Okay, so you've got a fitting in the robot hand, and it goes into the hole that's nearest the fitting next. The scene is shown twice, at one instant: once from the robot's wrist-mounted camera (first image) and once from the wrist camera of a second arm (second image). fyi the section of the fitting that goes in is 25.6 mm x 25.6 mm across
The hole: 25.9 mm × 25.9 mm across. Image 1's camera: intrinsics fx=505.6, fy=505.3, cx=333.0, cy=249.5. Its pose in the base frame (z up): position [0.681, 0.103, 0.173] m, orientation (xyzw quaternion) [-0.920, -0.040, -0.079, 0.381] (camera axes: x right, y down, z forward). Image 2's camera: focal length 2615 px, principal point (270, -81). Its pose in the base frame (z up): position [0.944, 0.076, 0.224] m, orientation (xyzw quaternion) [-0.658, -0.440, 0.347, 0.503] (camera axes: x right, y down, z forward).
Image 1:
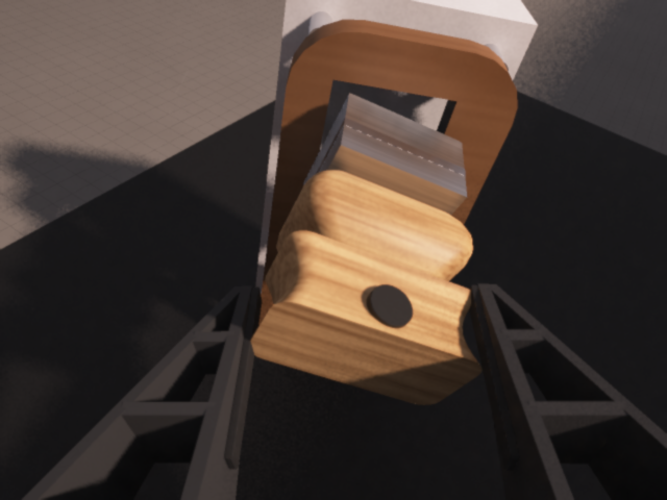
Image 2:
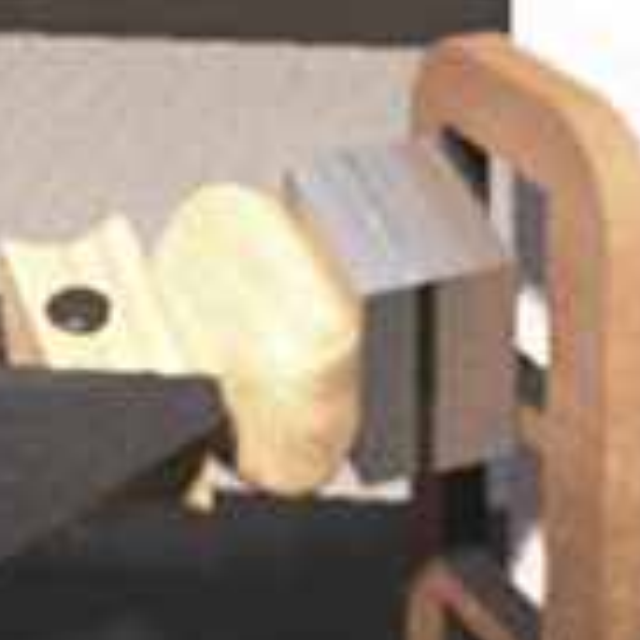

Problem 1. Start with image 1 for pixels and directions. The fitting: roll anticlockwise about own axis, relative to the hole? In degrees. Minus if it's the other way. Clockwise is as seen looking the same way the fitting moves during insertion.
-13
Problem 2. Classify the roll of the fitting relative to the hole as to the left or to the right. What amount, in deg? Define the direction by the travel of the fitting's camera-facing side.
13 degrees right
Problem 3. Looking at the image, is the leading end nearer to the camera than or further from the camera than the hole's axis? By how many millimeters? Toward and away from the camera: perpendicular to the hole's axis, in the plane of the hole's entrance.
3 mm further
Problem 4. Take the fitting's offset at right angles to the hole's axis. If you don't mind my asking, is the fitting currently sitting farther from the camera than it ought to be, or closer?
farther
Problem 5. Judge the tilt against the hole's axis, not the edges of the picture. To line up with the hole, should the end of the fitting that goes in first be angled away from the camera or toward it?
away
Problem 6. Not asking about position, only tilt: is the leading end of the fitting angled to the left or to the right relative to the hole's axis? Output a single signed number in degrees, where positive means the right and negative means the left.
6
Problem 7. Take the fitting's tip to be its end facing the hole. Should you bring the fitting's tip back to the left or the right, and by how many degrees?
The left, 6°
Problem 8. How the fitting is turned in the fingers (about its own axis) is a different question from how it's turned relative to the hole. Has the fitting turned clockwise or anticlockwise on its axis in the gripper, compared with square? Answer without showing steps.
clockwise
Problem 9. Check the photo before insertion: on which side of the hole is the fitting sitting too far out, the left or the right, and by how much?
The left, 1 mm
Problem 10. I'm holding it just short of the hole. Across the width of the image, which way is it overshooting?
To the left.
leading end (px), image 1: (378, 159)
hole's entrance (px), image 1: (380, 144)
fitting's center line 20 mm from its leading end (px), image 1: (373, 224)
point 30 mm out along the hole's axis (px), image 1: (389, 238)
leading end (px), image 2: (475, 290)
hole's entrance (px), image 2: (492, 264)
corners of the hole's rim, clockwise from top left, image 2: (441, 119), (548, 192), (545, 419), (441, 330)
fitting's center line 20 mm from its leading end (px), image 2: (304, 327)
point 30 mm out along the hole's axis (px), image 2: (239, 308)
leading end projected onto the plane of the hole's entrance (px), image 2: (492, 287)
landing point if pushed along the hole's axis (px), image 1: (378, 154)
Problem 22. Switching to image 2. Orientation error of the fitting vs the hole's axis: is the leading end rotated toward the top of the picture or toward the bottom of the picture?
up
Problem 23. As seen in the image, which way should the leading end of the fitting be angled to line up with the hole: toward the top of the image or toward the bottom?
bottom
